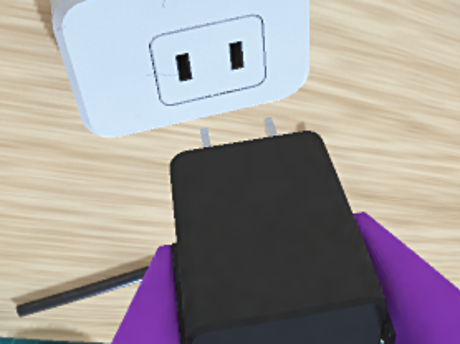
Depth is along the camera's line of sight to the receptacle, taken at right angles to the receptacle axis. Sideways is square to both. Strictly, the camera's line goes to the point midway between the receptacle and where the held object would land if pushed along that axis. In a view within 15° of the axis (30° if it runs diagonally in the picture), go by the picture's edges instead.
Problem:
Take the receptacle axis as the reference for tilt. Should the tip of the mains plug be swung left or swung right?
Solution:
It should be swung left.
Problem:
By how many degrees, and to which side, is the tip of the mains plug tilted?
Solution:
4° to the right
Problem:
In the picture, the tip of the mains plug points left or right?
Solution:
right
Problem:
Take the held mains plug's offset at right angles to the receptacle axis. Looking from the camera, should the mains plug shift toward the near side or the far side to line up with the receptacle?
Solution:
Far side
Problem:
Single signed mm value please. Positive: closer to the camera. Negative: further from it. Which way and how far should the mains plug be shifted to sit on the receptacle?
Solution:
-3.0
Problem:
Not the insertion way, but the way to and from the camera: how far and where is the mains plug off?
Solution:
3.0 mm too close to the camera
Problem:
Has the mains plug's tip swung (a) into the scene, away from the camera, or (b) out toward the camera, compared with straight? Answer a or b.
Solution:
a
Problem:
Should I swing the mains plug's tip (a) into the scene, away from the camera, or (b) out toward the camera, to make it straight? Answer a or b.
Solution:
b
